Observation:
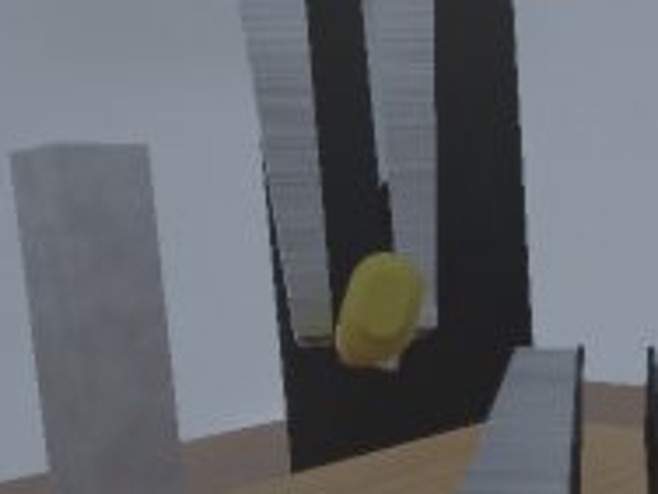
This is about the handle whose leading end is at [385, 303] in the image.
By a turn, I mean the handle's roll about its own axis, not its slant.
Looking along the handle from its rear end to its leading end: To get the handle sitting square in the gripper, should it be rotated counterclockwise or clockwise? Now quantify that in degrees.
clockwise, 19°

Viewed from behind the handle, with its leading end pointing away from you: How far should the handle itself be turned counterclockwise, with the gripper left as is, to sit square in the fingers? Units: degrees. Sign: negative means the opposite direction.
-19

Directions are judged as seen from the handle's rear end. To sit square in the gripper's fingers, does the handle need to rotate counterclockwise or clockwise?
clockwise
